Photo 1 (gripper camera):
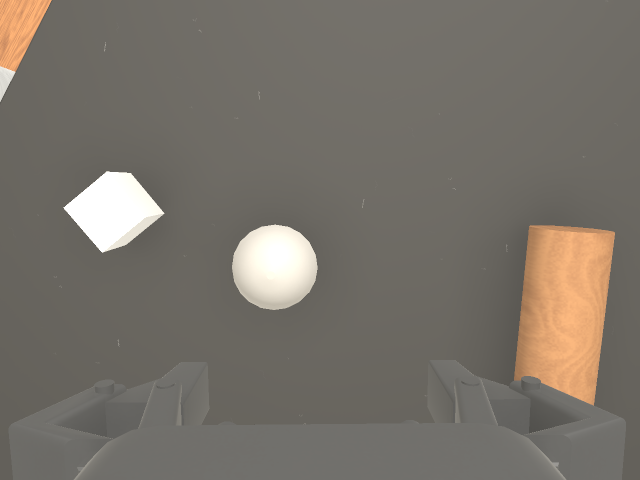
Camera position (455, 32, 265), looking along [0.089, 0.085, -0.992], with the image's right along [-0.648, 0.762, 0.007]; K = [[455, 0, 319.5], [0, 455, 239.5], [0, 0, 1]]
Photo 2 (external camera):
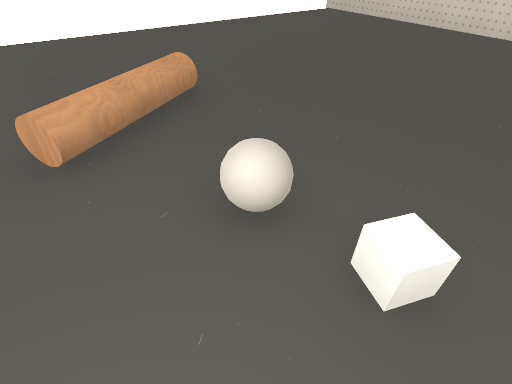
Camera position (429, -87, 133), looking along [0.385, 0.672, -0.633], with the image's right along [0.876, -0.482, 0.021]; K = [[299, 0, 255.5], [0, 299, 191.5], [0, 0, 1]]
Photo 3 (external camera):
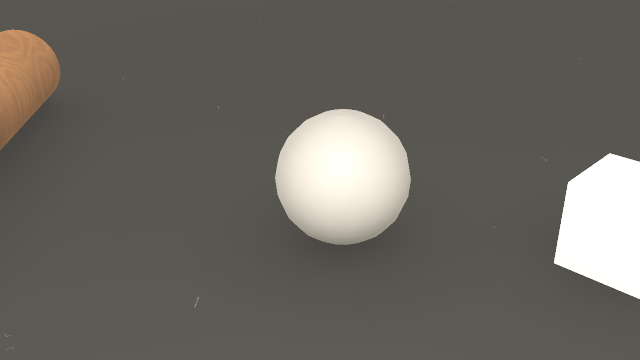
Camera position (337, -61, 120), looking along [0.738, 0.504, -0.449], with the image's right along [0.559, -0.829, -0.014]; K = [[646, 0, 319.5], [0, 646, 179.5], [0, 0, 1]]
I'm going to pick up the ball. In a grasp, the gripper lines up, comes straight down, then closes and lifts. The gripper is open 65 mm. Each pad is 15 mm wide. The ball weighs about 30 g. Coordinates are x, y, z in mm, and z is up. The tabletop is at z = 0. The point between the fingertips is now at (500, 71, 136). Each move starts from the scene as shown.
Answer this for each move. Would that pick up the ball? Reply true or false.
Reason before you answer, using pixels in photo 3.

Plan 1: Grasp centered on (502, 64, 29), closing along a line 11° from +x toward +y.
Open fingertips: (246, 190) and (326, 118)
Their height above the table: 29 mm
Way in: clear.
The fingers overlap it by 13 mm from their tips.
They meet a corner or a slope.
That's too steep for friction to hold.
Answer: false

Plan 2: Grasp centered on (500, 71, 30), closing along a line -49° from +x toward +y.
Open fingertips: (178, 149) and (363, 138)
Their height above the table: 30 mm
Way in: a finger hits the ball at (368, 116).
Answer: false

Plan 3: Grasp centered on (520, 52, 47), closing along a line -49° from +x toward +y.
Open fingertips: (255, 97) and (439, 87)
Their height above the table: 47 mm
Way in: clear.
Between the pads: nothing. They close 4 mm short of it.
Answer: false

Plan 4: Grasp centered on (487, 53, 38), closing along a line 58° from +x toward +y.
Open fingertips: (256, 112) and (332, 188)
Their height above the table: 38 mm
Way in: clear.
The fingers overlap it by 3 mm from their tips.
They meet a corner or a slope.
That's too steep for friction to hold.
Answer: false

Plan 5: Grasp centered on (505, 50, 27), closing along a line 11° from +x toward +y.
Open fingertips: (290, 203) and (361, 127)
Their height above the table: 27 mm
Way in: clear.
The fingers overlap it by 19 mm from their tips.
Width at the pads: 43 mm
Once gripped, the pads press on it about 10° from head-on.
Weight: about 30 g
Center of mass: (342, 177), 5 mm horizontally from the middle of where it's gripped
The pads can hold that.
Answer: true
